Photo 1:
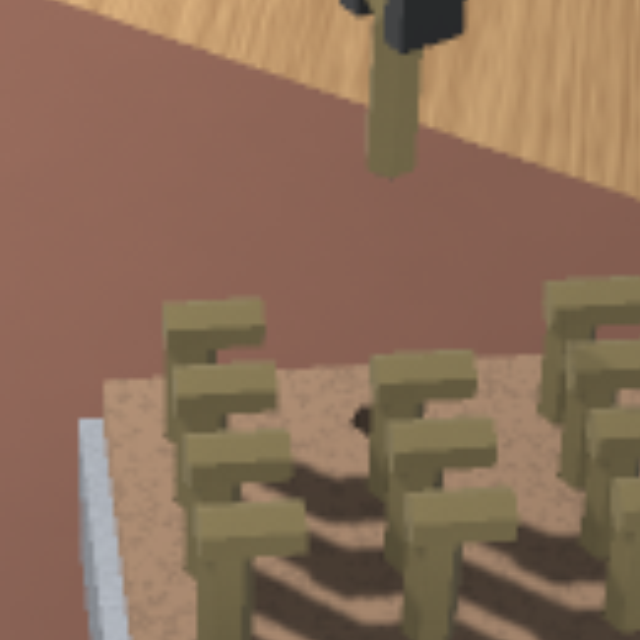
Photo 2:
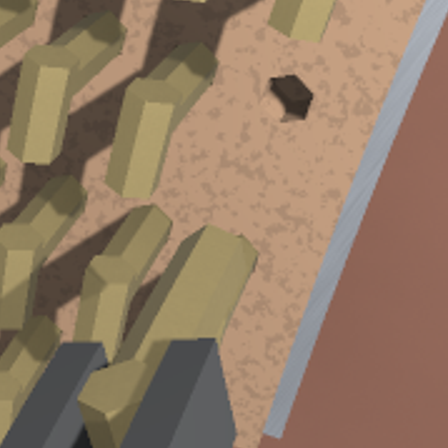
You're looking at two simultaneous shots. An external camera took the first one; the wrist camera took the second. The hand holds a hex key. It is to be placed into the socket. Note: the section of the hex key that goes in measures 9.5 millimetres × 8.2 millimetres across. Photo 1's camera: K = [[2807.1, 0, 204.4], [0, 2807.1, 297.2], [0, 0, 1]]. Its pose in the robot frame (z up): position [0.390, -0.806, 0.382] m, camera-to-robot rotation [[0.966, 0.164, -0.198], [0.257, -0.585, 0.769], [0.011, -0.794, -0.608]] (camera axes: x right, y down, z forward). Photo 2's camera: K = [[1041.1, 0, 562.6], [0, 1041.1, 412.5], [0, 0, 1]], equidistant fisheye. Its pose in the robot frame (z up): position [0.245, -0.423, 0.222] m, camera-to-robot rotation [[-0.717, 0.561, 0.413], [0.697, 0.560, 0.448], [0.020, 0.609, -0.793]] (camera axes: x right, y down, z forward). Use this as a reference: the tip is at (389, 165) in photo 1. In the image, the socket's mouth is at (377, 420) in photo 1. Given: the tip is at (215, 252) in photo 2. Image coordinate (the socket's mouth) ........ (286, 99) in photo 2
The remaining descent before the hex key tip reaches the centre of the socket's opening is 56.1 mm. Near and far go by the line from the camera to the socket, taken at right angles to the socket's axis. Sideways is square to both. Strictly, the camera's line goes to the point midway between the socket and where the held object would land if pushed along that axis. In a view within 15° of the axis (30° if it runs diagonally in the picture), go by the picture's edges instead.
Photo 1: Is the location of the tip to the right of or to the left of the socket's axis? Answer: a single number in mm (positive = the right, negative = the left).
-0.6

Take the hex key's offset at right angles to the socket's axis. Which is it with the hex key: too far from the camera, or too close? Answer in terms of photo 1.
Too far from the camera, 2.2 mm.

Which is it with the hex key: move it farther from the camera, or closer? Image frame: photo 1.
Move it closer to the camera, 2.2 mm.
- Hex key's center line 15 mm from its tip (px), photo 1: (394, 93)
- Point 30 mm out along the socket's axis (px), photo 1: (385, 292)
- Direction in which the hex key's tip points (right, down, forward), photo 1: [-0.01, 0.79, 0.61]
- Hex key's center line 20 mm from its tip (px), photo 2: (172, 335)
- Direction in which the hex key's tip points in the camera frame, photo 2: [-0.02, -0.61, 0.79]
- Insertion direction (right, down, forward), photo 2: [-0.02, -0.61, 0.79]
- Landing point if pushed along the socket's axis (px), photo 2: (298, 102)
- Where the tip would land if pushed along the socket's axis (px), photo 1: (374, 413)
